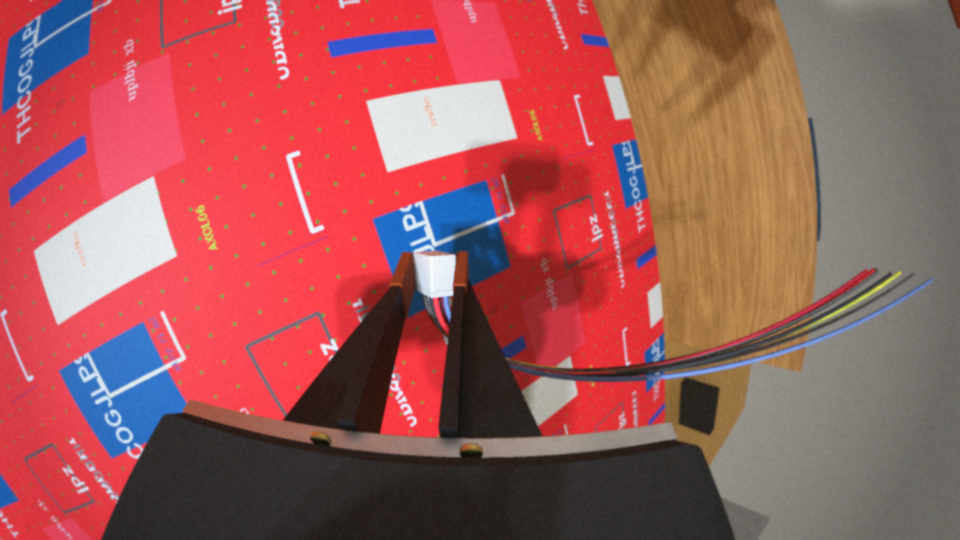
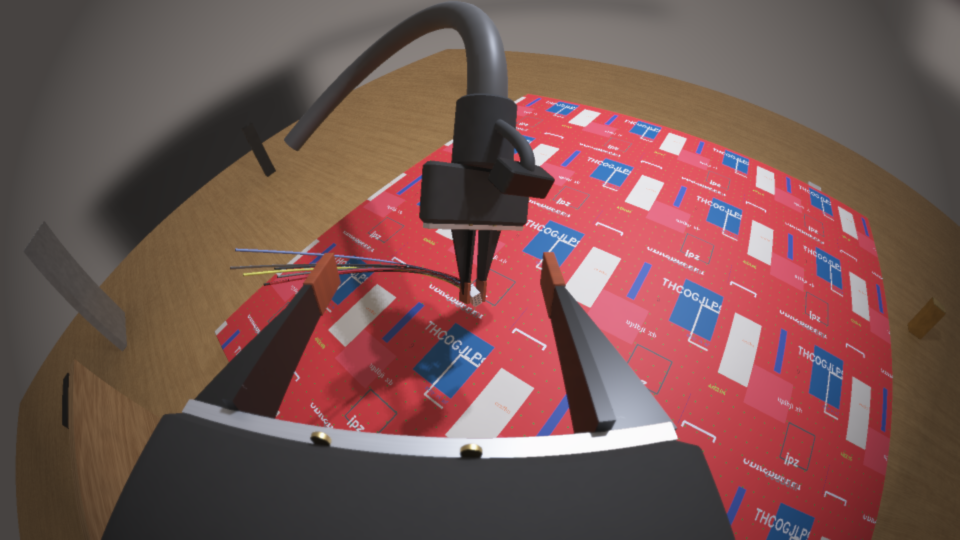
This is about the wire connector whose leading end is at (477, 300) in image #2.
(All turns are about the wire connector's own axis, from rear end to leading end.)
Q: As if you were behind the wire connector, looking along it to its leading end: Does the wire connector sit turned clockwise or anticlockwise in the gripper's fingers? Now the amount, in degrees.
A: 31° clockwise
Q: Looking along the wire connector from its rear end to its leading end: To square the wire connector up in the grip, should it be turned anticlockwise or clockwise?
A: anticlockwise
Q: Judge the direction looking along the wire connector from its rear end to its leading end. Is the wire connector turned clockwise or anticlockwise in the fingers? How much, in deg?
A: 31° clockwise
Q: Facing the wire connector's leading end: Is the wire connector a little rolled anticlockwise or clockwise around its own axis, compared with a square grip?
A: anticlockwise
